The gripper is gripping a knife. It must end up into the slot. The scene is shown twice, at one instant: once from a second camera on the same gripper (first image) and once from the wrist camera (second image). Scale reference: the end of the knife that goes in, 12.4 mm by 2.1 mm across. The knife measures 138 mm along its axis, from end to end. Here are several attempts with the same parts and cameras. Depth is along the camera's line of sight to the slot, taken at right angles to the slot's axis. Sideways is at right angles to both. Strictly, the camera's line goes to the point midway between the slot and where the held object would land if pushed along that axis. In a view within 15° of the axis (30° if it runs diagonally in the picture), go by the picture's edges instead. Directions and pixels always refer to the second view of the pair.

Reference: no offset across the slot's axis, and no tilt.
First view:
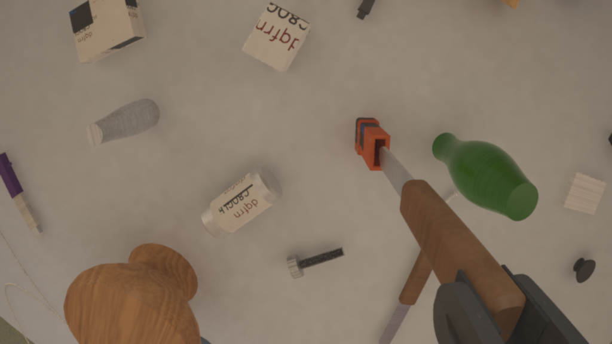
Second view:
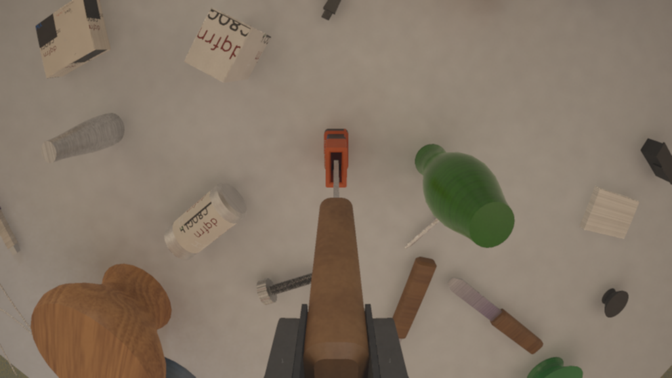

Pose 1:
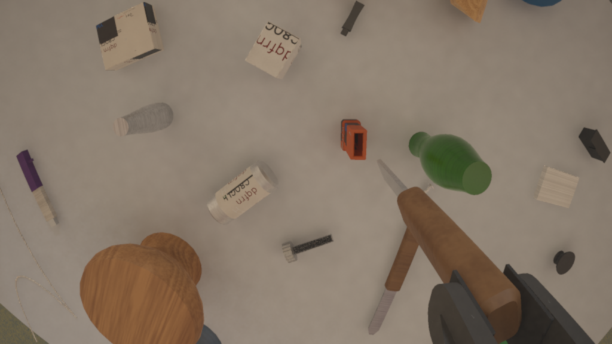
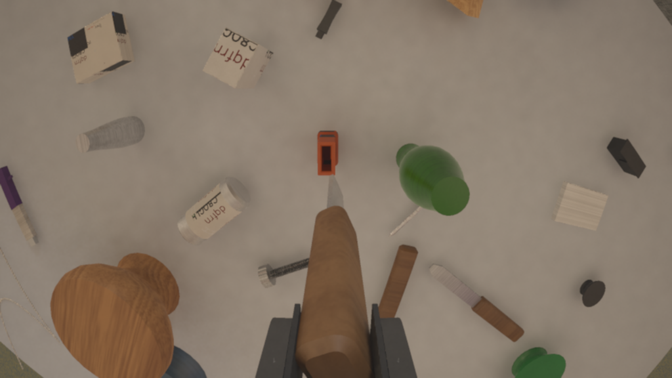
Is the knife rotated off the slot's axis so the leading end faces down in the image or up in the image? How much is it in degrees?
0.0°

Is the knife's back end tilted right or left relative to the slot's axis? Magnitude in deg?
0.0°

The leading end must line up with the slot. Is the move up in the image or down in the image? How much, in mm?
up, 4.7 mm

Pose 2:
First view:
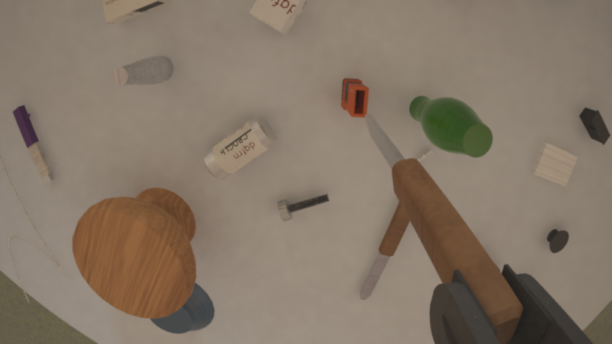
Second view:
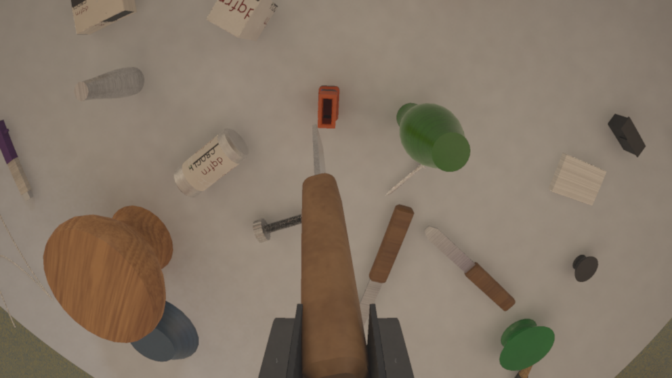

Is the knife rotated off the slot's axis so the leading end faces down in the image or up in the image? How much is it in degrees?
up, 7.7°

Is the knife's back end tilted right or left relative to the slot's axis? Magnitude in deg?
right, 4.3°

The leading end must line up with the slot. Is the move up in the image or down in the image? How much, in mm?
up, 2.6 mm

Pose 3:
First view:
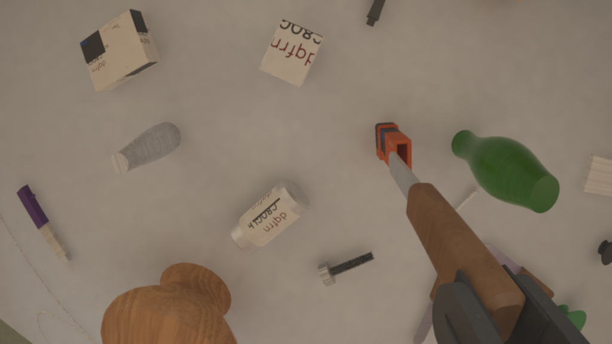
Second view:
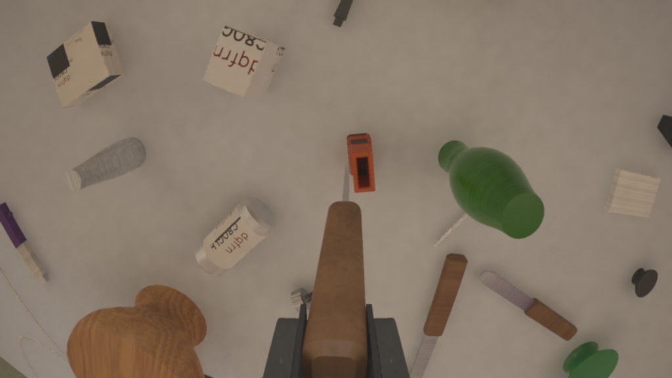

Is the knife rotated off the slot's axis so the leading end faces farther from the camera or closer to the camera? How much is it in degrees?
farther, 0.9°

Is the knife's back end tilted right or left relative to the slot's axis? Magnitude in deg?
left, 1.3°

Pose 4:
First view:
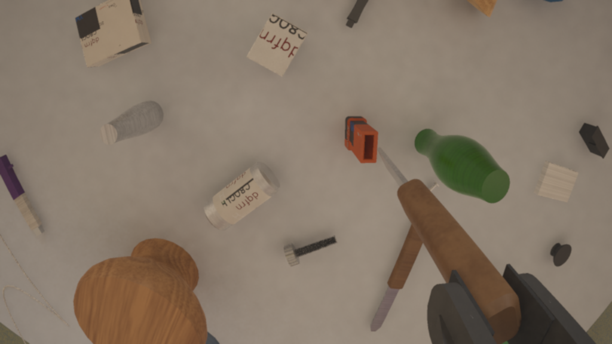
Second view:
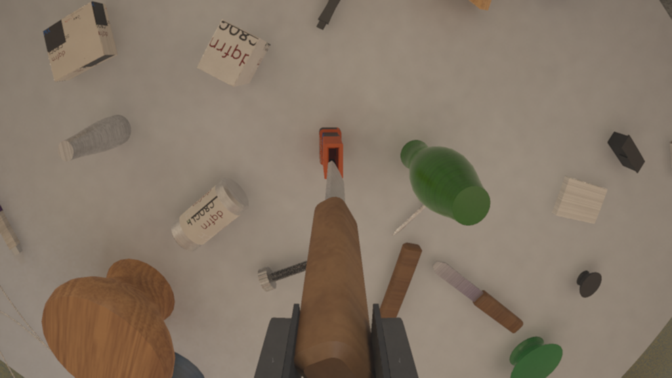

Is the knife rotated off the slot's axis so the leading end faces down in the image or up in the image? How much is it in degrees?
0.0°

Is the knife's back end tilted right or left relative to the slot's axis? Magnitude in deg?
left, 3.6°

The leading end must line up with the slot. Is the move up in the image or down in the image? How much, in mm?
down, 3.3 mm

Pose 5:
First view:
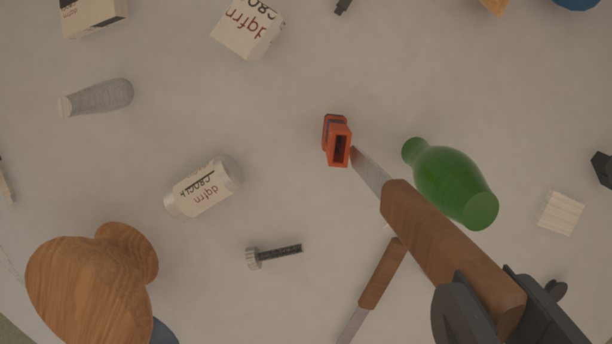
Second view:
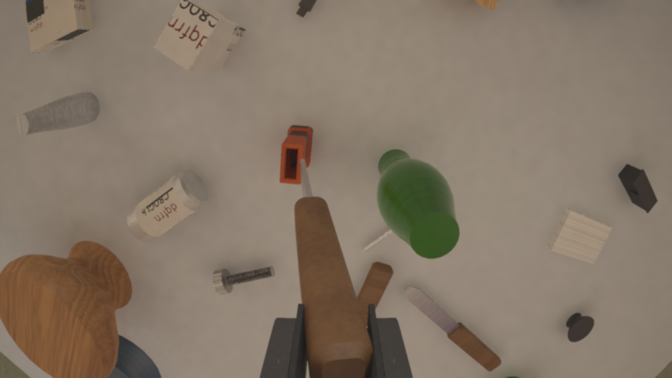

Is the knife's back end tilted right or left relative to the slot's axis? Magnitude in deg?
right, 7.5°
